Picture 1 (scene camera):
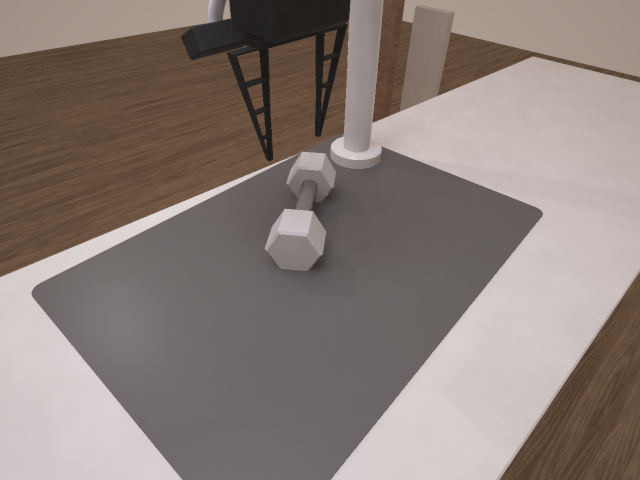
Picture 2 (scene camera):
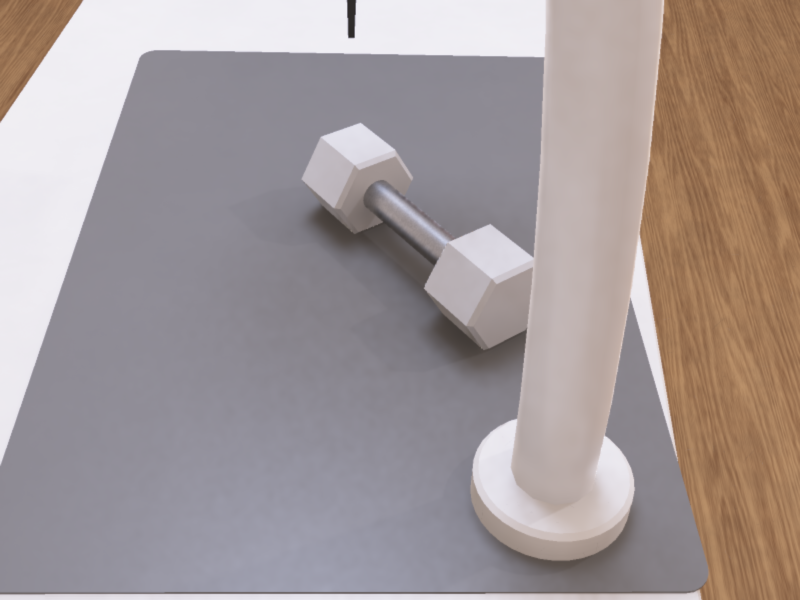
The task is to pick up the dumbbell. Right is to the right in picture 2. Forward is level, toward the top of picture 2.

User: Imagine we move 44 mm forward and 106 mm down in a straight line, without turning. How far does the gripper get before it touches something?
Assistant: About 107 mm
